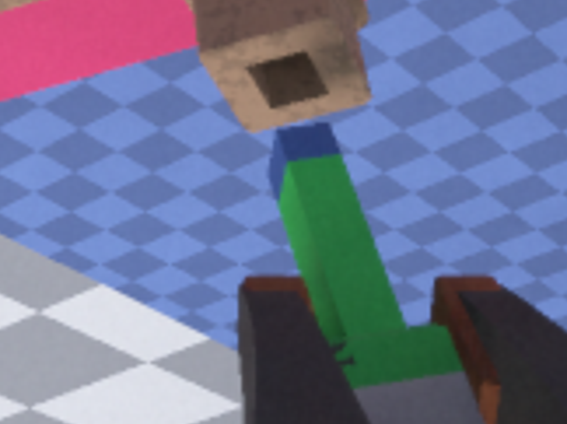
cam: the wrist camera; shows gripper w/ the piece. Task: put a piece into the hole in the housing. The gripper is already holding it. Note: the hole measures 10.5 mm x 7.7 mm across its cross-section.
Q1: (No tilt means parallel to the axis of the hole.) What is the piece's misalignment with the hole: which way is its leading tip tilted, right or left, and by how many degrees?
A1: Left, 8 degrees
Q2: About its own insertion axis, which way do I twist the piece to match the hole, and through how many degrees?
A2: Counterclockwise, through 25 degrees.
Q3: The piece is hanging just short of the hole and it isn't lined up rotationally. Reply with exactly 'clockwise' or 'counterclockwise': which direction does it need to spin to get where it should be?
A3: counterclockwise
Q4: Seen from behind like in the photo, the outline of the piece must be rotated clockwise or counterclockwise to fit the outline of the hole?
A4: counterclockwise
